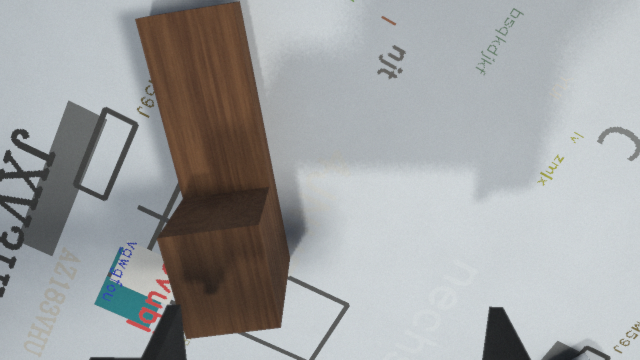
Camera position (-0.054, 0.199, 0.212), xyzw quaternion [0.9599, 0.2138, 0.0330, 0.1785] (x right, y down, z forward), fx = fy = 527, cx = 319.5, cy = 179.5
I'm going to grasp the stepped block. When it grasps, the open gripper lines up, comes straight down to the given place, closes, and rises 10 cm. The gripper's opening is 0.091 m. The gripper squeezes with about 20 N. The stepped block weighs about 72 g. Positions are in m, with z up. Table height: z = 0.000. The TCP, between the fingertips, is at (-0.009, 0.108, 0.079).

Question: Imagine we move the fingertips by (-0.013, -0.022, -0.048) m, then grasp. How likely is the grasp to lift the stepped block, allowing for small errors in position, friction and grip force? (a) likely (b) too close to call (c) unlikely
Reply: a
